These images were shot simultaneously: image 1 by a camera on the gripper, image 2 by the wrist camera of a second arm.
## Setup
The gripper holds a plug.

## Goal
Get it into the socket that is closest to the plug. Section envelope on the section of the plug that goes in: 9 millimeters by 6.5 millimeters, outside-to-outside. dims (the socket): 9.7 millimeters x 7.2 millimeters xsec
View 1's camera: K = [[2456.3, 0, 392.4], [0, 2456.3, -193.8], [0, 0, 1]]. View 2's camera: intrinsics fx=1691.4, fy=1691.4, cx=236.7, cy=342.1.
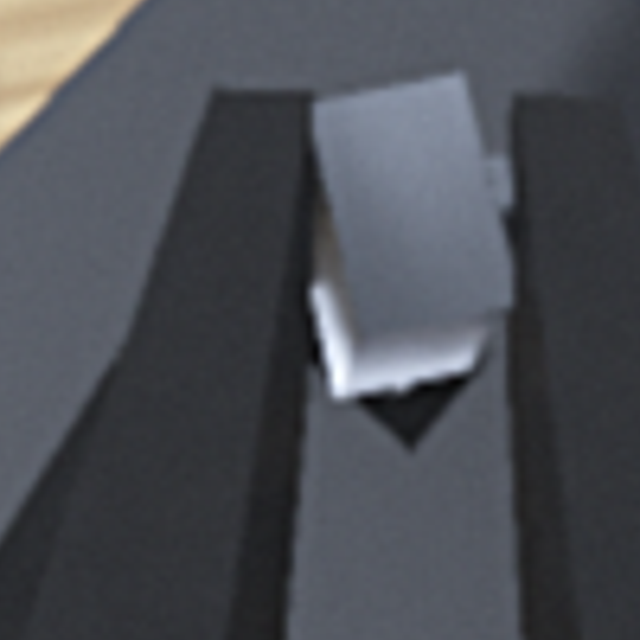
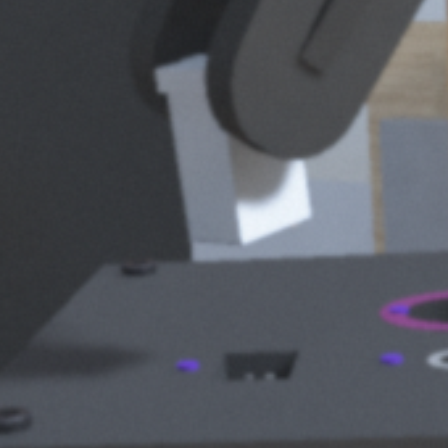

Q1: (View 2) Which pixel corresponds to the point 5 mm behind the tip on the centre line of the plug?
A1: [243, 176]
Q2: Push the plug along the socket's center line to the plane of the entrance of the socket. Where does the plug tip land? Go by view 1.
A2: [358, 329]
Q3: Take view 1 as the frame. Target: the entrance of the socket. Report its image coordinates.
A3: [386, 339]
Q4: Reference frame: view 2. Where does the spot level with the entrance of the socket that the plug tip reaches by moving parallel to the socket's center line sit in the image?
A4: [260, 369]
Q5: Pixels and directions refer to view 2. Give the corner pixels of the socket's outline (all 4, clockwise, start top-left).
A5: [224, 353], [299, 350], [289, 379], [209, 381]
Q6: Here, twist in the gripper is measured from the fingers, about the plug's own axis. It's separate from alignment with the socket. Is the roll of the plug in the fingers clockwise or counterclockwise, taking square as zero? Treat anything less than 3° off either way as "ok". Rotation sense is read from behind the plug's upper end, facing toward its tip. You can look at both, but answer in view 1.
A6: counterclockwise
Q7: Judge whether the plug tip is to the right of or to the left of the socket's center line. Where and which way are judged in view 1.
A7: left
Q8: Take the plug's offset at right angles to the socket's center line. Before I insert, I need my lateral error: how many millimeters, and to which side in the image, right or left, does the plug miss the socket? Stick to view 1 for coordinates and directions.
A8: 1.5 mm, left
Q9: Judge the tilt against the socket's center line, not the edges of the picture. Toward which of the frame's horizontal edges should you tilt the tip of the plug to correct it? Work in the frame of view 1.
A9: Toward the top edge
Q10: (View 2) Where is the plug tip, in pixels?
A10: [251, 230]
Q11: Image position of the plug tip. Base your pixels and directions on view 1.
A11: [381, 292]
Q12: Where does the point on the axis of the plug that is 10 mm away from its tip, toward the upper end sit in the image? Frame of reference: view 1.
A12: [400, 238]
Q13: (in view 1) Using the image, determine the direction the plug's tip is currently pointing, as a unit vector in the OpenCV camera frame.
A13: [-0.09, 0.42, 0.90]
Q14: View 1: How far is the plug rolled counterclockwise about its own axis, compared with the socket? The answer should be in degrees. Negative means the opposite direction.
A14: -36.3
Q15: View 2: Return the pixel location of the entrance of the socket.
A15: [255, 365]
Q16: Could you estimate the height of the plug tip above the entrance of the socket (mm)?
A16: 13.0
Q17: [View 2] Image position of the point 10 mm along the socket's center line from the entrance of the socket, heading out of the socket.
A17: [248, 260]
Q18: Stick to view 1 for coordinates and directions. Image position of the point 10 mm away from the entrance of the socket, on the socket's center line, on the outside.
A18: [405, 312]
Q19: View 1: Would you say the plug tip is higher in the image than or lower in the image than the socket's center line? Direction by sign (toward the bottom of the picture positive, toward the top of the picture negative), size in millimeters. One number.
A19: -0.5
